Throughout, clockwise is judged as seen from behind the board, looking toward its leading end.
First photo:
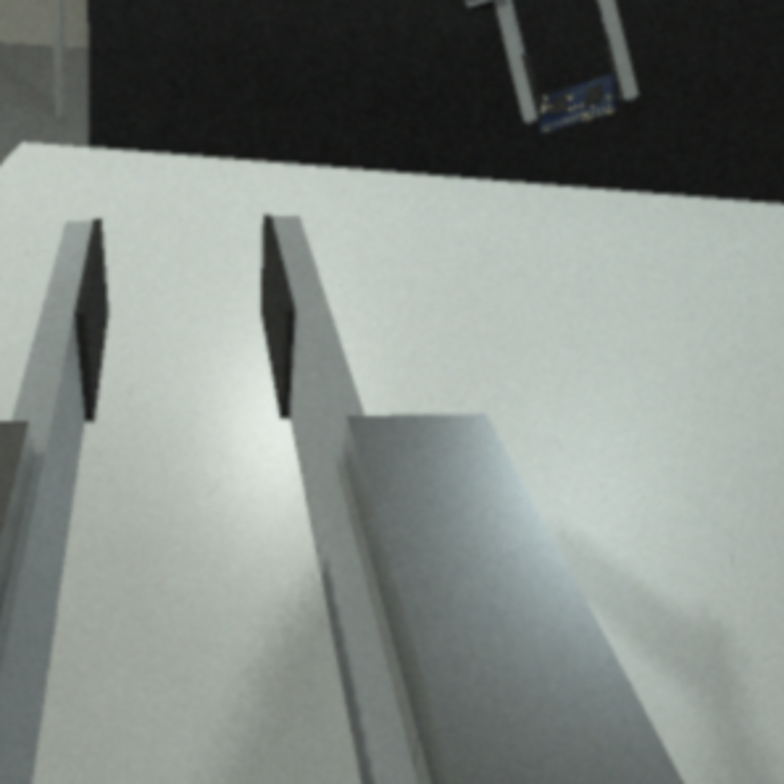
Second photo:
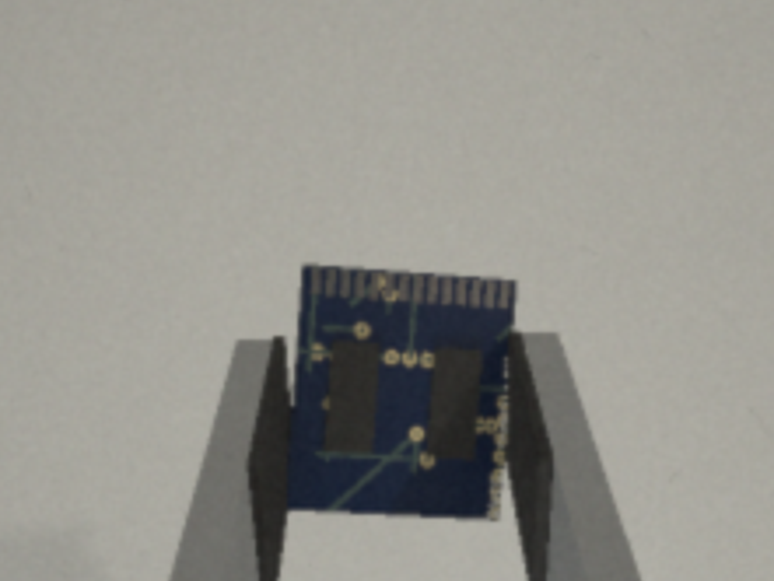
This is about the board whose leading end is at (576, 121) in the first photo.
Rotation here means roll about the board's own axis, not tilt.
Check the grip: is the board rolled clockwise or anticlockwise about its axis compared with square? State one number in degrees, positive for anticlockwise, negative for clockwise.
-7
